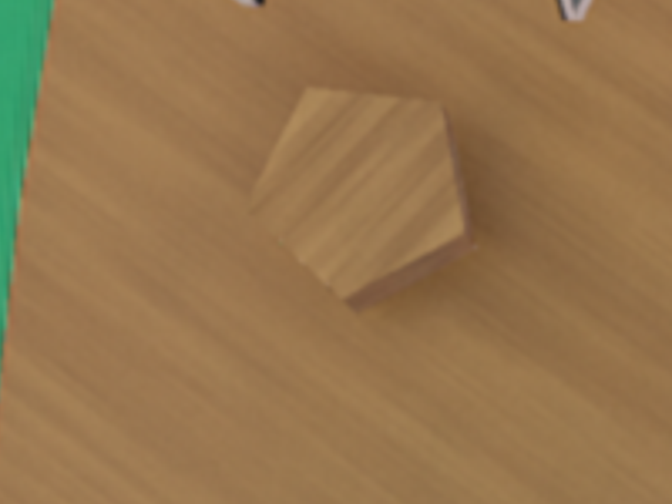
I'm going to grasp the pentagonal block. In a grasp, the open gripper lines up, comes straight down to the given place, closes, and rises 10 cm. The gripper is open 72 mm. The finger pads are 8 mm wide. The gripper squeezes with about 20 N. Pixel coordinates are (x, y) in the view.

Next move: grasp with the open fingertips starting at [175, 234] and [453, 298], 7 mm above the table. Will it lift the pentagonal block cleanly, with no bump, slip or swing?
No.
